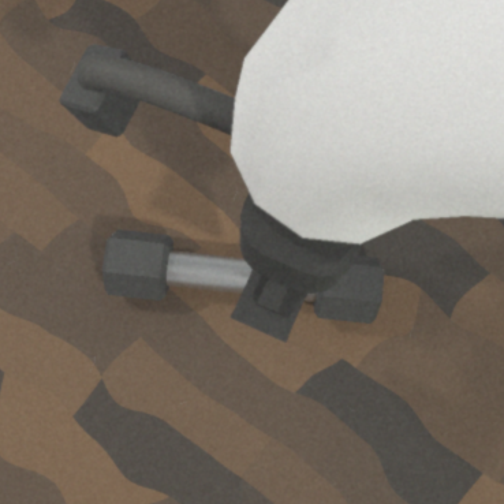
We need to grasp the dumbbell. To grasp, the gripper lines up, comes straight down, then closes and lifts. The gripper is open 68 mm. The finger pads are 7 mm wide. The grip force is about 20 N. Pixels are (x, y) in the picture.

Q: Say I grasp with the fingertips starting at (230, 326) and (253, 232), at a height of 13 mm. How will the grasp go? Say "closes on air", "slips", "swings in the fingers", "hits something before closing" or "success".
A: success
